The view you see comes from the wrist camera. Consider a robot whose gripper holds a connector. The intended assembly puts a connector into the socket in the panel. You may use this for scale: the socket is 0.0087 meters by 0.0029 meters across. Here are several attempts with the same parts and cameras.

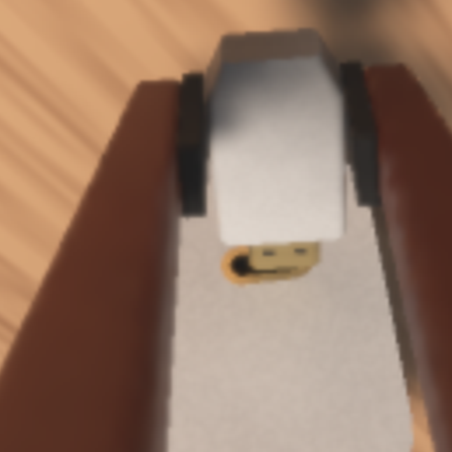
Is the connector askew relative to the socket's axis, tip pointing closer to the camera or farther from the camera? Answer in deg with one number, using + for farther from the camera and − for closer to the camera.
-6.1
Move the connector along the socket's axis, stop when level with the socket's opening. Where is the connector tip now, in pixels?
(285,268)

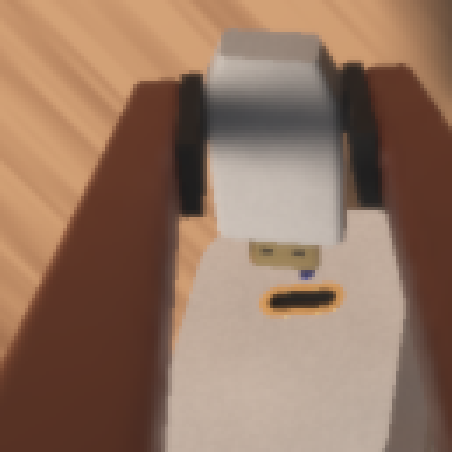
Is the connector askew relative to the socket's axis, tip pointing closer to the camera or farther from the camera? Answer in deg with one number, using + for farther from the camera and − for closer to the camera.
+14.3
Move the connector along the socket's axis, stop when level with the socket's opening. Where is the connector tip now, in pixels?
(310,328)

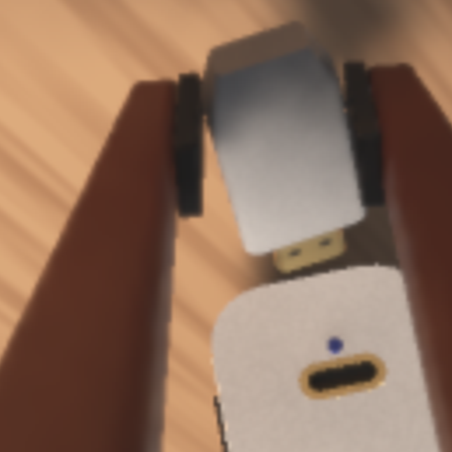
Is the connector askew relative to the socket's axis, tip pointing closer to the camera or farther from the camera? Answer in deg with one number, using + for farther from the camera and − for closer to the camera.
+0.3
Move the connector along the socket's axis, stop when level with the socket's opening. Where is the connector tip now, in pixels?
(323,352)

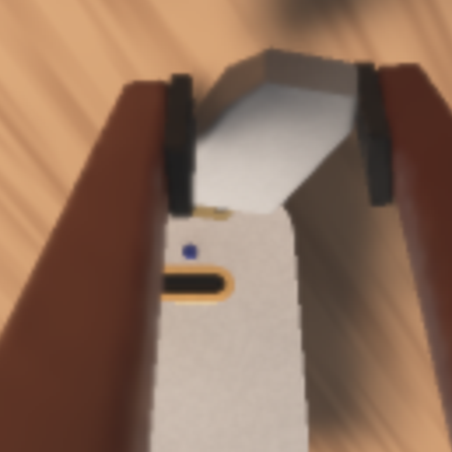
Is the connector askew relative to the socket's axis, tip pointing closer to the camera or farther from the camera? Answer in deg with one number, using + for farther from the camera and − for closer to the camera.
+9.2
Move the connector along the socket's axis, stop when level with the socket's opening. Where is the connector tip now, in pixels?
(192,265)

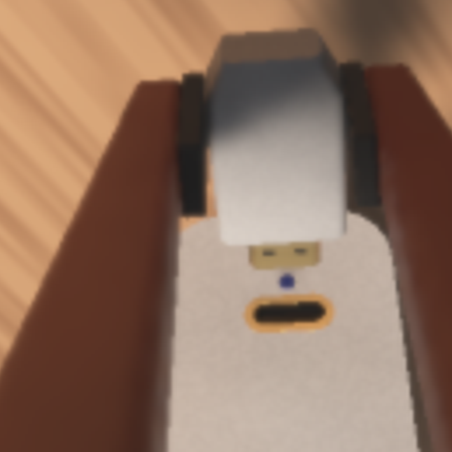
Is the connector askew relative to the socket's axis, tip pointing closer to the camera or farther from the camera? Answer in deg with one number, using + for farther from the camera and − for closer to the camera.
0.0
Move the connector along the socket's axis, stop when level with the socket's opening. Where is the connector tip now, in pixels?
(289,313)
